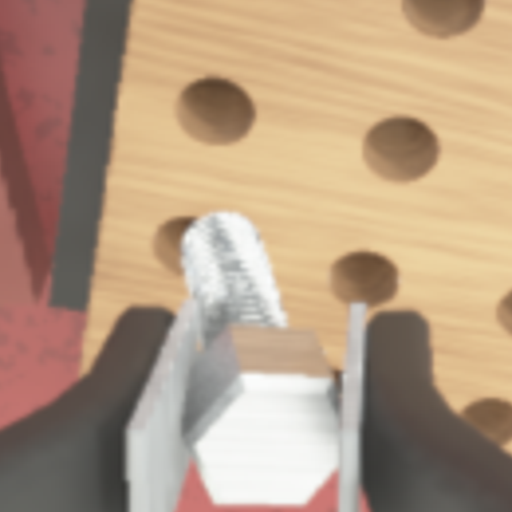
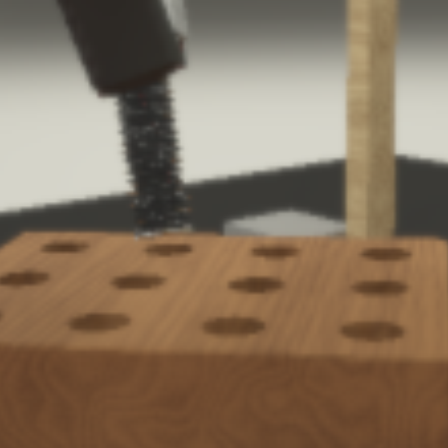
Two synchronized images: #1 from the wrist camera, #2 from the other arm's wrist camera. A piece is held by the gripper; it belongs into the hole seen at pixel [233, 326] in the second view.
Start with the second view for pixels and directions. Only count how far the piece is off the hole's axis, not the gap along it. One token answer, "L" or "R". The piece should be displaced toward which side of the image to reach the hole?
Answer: R

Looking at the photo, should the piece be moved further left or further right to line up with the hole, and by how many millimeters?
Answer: Further right, 10.6 mm

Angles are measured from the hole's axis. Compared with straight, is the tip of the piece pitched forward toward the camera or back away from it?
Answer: The tip is pitched forward toward the camera.

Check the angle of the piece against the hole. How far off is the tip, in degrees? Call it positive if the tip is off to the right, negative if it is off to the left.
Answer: +7°

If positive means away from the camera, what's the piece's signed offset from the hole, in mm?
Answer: +6.3 mm

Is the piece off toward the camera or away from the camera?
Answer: away from the camera

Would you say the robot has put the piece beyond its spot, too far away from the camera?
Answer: Yes
